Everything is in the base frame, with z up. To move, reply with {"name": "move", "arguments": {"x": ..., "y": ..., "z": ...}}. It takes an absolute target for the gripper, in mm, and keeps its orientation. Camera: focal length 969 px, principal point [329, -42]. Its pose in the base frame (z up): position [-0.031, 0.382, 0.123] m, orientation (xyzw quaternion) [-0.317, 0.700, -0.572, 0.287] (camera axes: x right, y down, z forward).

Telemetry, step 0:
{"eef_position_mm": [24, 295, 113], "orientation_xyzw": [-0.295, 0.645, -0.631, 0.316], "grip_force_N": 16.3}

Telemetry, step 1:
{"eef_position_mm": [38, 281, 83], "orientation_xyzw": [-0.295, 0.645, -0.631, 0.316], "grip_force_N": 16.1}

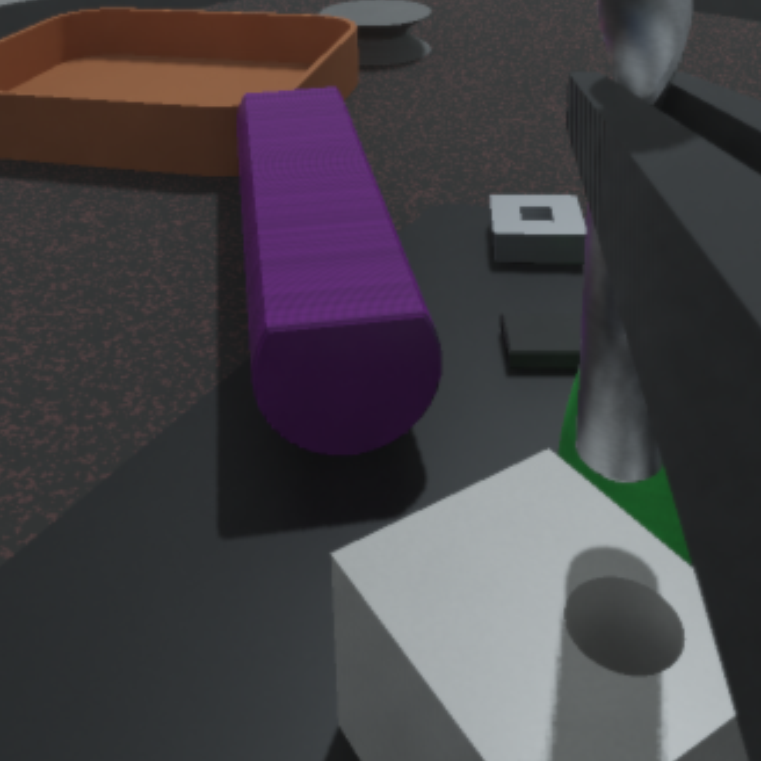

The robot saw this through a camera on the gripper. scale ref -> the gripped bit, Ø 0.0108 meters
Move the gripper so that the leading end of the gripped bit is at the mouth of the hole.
{"name": "move", "arguments": {"x": 29, "y": 292, "z": 72}}
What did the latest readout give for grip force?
16.1 N
